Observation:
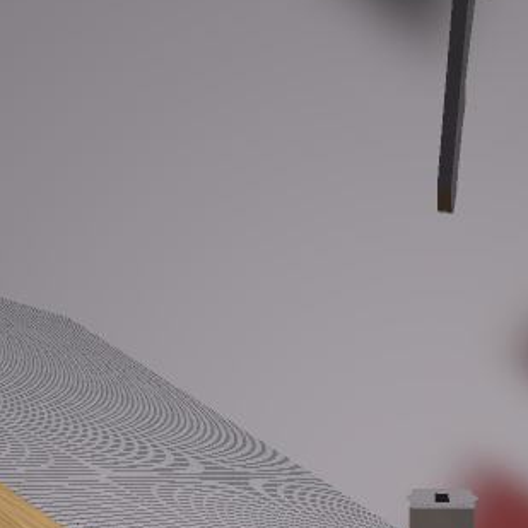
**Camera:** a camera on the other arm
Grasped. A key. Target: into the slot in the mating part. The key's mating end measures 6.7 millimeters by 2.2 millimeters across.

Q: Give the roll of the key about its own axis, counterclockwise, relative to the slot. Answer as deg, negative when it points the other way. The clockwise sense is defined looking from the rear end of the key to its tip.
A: -10

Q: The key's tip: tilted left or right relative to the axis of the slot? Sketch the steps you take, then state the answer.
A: Tip at (445, 212)
20 mm back along its center line: (459, 58)
If it were straight, that would be at (447, 61)
The difference has a component of 11.6 px right
At about 6.86 px/mm, that's 11.6 / 6.86 = 1.7 mm
Its rear end leans asin(1.7 / 20) = 5° that way, so its tip points left
Answer: left

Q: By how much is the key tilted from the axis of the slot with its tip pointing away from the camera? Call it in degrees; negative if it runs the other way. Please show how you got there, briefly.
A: Tip at (445, 212)
20 mm back along its center line: (459, 58)
If it were straight, that would be at (447, 61)
The difference has a component of 4.5 px closer to the camera
At about 3.12 px/mm, that's 4.5 / 3.12 = 1.4 mm
Its rear end leans asin(1.4 / 20) = 4° that way, so its tip points farther from the camera
Answer: 4

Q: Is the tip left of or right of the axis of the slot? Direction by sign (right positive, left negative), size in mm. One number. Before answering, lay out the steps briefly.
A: Tip at (445, 212), slot at (441, 497)
Gap along the axis ≈ 45.9 mm
Pushed straight in, it lands at (442, 499)
Its miss has a component of 0.6 px right
Scale that way ≈ 5.64 px/mm
Offset = 0.6 / 5.64 = 0.1 mm
Answer: 0.1
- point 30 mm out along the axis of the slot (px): (443, 320)
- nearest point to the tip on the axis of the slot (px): (444, 214)
